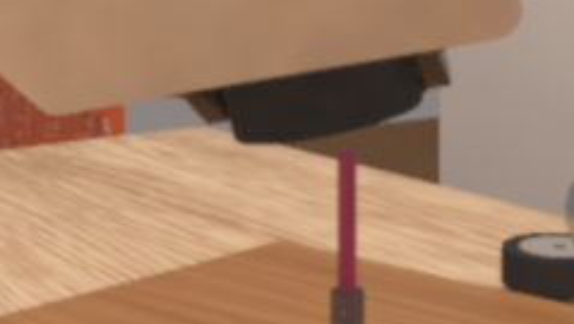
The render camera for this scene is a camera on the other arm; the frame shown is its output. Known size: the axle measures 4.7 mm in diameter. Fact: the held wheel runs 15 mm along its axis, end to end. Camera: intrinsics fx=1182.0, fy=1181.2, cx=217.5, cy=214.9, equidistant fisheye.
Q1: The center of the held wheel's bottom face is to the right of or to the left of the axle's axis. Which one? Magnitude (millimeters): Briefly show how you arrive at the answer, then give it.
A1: Lower end at (329, 120), axle at (347, 150)
Gap along the axis ≈ 7.3 mm
Pushed straight on, it lands at (329, 149)
Its miss has a component of 17.8 px left
Scale that way ≈ 4.1 px/mm
Offset = 17.8 / 4.1 = 4.3 mm
=> left, 4.3 mm
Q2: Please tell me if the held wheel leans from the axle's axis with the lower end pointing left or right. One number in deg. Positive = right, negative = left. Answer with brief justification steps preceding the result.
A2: Lower end at (329, 120)
10 mm back along its center line: (320, 80)
If it were straight, that would be at (328, 79)
The difference has a component of 8.3 px left
At about 4.13 px/mm, that's 8.3 / 4.13 = 2.0 mm
Its top leans asin(2.0 / 10) = 12° that way, so its lower end points right
=> 12
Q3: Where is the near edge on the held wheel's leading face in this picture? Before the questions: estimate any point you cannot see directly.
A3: (328, 136)
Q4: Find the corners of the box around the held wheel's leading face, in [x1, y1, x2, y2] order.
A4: [235, 96, 423, 146]
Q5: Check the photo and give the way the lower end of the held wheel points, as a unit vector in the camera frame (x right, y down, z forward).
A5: [0.23, 0.95, 0.21]
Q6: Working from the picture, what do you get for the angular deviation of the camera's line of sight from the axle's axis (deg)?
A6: 80°
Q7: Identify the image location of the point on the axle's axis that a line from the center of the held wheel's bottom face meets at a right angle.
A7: (346, 121)
